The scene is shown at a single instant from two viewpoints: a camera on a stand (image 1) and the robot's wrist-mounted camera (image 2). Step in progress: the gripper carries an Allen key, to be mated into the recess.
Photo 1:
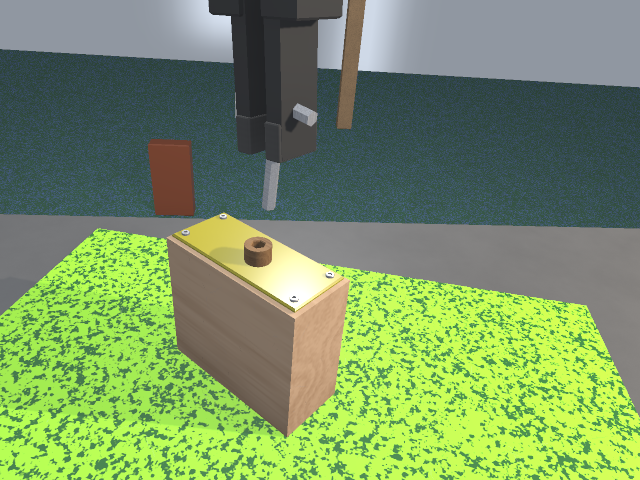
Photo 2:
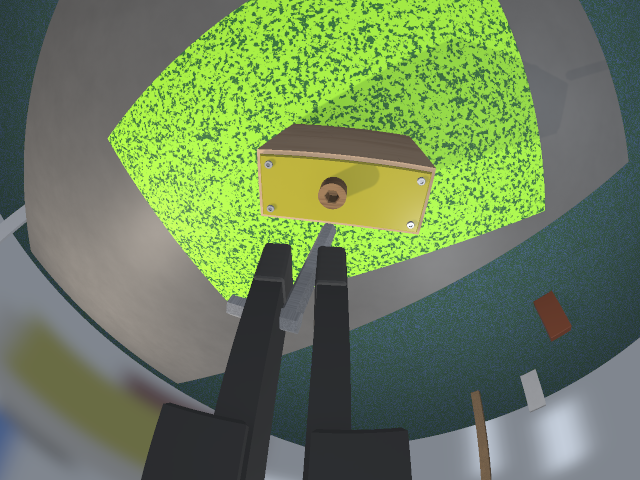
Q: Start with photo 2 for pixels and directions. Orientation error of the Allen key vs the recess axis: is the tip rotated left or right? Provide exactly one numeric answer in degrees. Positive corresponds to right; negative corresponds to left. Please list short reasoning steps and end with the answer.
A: Tip at (329, 228)
50 mm back along its center line: (295, 304)
If it were straight, that would be at (312, 309)
The difference has a component of 17.3 px left
At about 3.07 px/mm, that's 17.3 / 3.07 = 5.6 mm
Its tail end leans asin(5.6 / 50) = 6° that way, so its tip points right
=> 6

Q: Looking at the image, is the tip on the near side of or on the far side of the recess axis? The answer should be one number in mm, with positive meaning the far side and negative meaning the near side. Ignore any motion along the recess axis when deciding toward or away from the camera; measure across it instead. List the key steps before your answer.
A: Photo 2: tip at (329, 228), recess at (332, 196)
Photo 1: tip at (268, 207), recess at (258, 244)
Let g be the gap along the axis, d the offset away from photo 2's camera, and s the offset to the right in photo 2
s ≈ 2.1 mm
In photo 2 it looks 15.2 mm out along the axis: 0.43 g + 0.9 d - 0.02 s = 15.2
In photo 1 it looks 19.2 mm out along the axis: 0.84 g + 0.33 d + 0.43 s = 19.2
Solving: g = 18.6 mm, d = 8.0 mm
=> 8.0
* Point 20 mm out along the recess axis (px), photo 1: (258, 210)
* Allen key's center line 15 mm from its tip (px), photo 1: (270, 182)
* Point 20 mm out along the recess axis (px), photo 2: (327, 215)
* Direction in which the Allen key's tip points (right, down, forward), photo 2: [0.25, -0.52, 0.81]
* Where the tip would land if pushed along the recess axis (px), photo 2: (333, 210)
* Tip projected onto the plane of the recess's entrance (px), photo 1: (267, 237)
